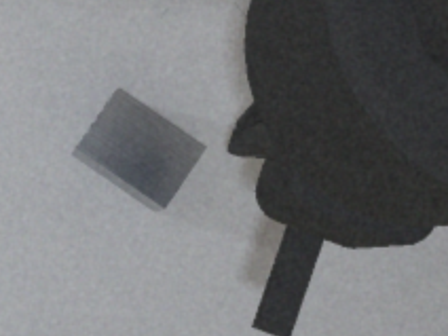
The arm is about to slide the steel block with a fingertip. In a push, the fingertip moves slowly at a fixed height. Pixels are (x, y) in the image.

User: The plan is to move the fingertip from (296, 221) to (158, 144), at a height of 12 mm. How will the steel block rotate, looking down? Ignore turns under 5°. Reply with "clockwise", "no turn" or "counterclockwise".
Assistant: counterclockwise
